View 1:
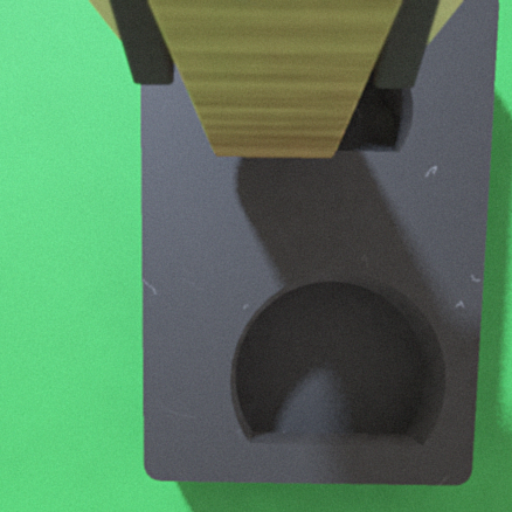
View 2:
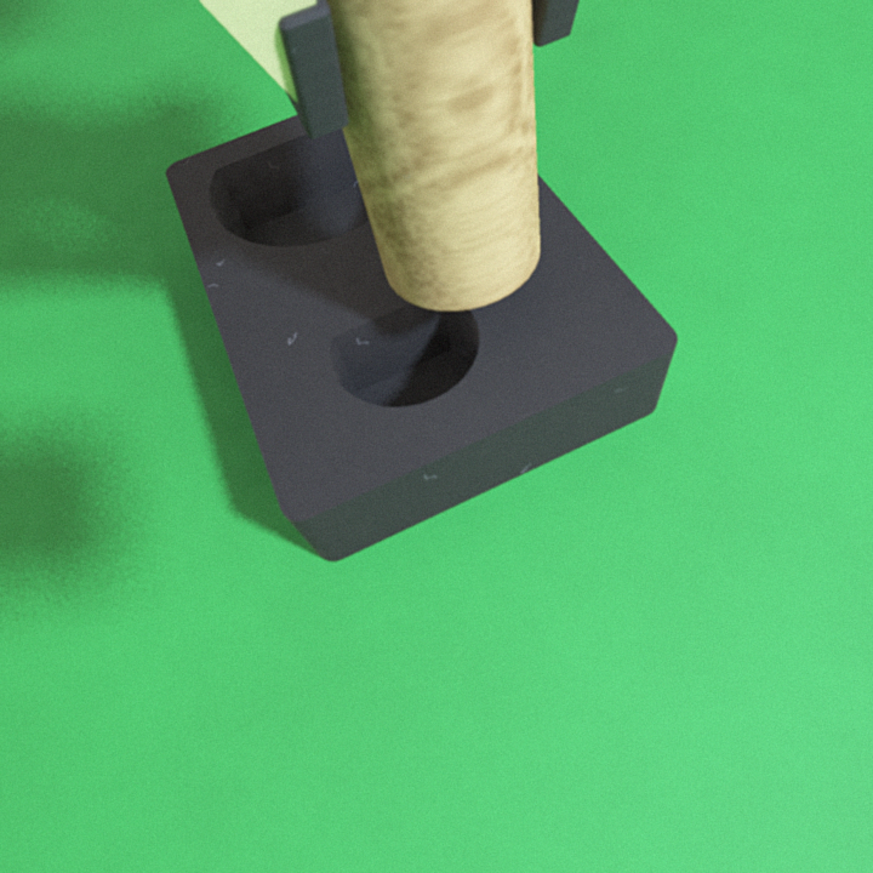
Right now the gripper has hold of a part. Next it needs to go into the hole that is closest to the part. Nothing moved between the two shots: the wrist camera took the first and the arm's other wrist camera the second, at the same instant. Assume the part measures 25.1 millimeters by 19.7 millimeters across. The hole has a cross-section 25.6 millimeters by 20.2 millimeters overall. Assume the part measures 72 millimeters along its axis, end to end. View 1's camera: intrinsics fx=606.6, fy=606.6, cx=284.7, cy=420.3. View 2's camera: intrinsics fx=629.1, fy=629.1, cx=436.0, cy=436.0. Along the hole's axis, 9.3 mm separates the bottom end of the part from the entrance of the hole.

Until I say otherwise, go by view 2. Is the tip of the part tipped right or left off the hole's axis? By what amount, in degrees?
1° right
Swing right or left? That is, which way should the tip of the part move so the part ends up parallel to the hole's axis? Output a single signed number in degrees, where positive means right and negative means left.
-1
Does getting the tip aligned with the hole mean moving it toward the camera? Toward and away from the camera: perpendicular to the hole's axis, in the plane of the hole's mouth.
yes
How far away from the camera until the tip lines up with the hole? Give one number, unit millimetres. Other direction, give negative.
-7.9
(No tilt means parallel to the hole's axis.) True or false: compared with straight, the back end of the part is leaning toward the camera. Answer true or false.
false
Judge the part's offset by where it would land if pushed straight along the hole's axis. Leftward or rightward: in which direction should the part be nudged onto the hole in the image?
Leftward
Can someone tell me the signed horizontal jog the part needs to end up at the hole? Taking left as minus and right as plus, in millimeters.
-12.1 mm
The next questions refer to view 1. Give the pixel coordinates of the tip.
(274, 113)
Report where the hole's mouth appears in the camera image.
(346, 110)
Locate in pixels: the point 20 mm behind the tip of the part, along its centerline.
(274, 73)
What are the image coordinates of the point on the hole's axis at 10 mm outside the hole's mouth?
(353, 88)
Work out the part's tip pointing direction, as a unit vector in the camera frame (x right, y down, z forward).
[-0.02, -0.21, 0.98]
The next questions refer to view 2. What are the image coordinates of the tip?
(461, 254)
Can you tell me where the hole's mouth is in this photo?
(403, 343)
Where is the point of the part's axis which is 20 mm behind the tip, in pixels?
(441, 137)
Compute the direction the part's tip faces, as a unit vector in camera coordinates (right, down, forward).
[0.16, 0.56, 0.82]
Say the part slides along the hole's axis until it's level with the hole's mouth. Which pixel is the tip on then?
(466, 294)
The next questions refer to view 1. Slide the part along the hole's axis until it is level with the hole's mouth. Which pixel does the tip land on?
(274, 132)
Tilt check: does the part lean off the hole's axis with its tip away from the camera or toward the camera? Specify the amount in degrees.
5° away
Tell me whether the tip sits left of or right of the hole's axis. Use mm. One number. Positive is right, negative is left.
-13.0
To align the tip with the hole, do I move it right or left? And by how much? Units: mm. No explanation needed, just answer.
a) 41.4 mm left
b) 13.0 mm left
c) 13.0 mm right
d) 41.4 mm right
c
